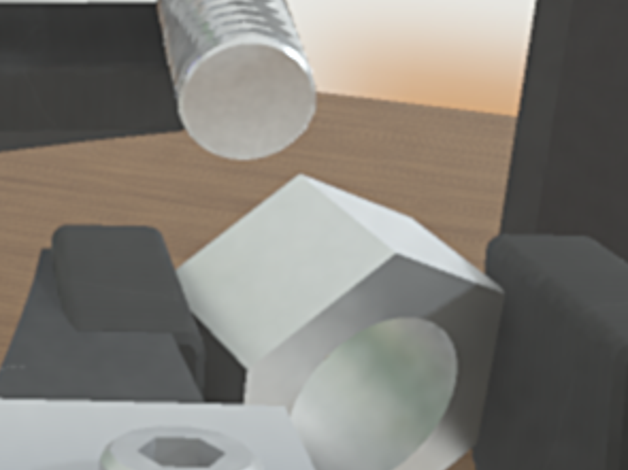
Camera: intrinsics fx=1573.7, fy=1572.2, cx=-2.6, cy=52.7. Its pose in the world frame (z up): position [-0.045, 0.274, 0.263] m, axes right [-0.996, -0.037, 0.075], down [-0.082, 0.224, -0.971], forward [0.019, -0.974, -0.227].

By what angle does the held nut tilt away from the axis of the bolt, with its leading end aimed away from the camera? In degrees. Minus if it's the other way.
-8

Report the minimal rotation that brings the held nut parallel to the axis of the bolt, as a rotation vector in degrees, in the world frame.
[-1, -5, -25]

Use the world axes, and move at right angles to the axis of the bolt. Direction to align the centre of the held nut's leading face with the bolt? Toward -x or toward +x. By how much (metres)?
0.002 m -x

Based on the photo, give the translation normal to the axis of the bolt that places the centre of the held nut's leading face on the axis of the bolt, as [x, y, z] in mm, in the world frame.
[-1.7, 0.0, 0.4]

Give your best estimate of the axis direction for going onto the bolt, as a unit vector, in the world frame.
[0.04, -0.98, 0.22]

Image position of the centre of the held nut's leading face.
(280, 316)

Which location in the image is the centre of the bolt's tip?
(247, 101)

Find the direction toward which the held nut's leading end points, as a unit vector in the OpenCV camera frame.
[-0.41, -0.40, 0.82]

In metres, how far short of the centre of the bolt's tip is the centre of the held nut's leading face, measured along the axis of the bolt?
0.031 m

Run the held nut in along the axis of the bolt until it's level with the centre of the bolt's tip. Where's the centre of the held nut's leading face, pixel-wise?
(227, 104)

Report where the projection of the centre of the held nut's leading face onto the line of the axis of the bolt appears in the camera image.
(306, 312)
